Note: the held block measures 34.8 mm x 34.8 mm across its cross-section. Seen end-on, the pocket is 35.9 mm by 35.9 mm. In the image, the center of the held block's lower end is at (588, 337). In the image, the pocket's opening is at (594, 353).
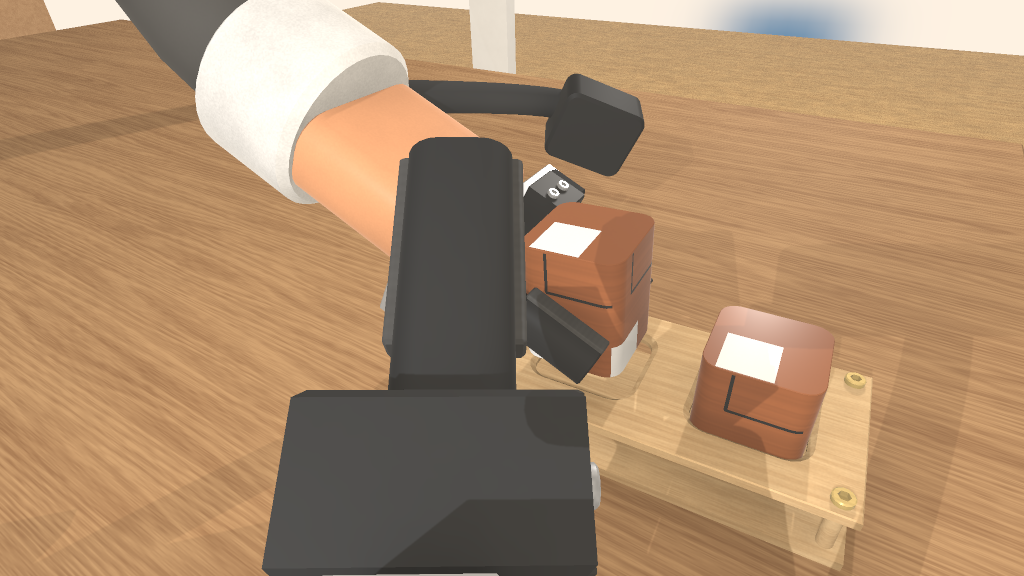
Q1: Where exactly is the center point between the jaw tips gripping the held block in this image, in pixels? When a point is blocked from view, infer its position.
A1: (618, 328)
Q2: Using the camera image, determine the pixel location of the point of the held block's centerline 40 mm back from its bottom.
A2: (588, 240)
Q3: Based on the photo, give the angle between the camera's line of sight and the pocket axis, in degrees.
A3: 50°
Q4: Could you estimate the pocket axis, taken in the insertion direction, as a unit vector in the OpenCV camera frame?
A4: [0.03, 0.83, 0.56]
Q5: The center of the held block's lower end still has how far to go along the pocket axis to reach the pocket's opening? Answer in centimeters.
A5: 0.85 cm
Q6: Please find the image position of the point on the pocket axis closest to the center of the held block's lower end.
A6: (596, 335)
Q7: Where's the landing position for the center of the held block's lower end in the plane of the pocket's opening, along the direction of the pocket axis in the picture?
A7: (587, 355)
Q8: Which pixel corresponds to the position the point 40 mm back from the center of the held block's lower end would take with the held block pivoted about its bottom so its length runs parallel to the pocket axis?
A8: (594, 240)
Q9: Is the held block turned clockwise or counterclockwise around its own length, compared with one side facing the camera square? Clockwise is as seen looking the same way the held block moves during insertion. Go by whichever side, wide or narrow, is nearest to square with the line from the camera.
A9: clockwise
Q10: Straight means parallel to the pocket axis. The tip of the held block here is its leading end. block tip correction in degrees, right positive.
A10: -3
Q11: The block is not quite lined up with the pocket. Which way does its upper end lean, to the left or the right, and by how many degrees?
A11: To the left, 3°
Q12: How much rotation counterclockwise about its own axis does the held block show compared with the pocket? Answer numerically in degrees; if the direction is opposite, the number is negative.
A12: -1
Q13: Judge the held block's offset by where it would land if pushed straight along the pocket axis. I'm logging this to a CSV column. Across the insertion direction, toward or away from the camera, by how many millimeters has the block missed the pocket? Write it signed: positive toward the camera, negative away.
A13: 1.6
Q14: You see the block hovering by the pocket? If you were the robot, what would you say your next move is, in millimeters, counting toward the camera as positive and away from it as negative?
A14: -1.6 mm
